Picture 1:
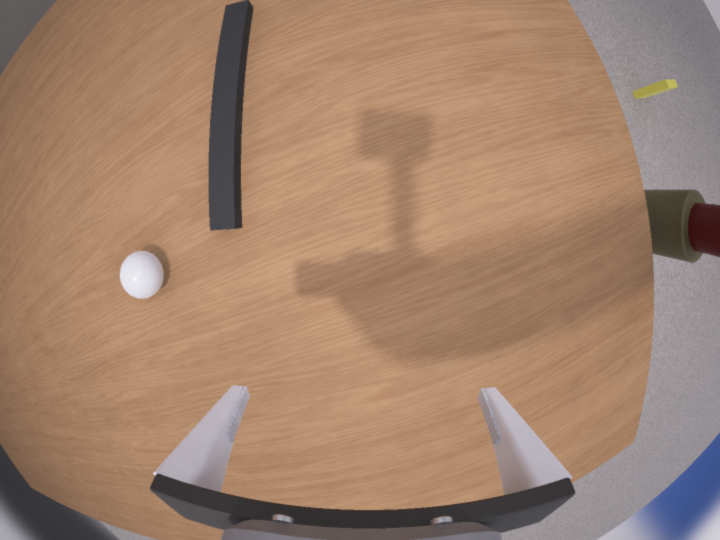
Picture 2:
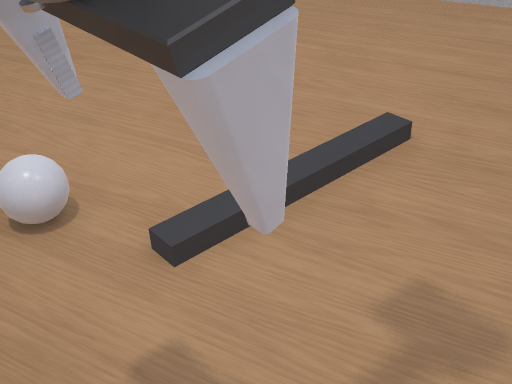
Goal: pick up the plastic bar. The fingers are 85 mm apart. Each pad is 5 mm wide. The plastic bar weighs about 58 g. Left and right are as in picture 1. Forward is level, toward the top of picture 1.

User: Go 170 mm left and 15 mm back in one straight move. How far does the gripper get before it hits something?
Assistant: All the way
